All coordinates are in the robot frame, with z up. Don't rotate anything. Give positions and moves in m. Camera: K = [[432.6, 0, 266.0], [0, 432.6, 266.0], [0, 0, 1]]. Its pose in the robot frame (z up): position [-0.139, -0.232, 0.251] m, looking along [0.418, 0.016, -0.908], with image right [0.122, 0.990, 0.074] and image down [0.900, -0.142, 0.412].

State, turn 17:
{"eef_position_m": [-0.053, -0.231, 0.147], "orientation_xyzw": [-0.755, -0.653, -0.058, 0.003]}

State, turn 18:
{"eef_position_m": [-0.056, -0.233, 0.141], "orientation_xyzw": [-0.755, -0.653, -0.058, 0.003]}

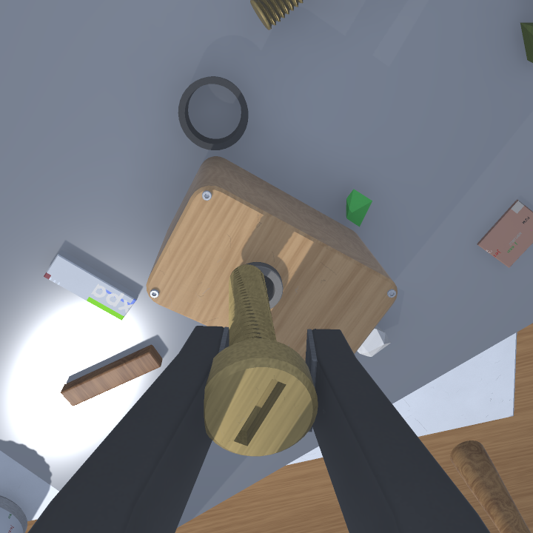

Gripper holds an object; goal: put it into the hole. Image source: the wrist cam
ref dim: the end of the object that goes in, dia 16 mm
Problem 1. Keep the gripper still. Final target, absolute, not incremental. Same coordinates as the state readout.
[-0.056, -0.233, 0.141]
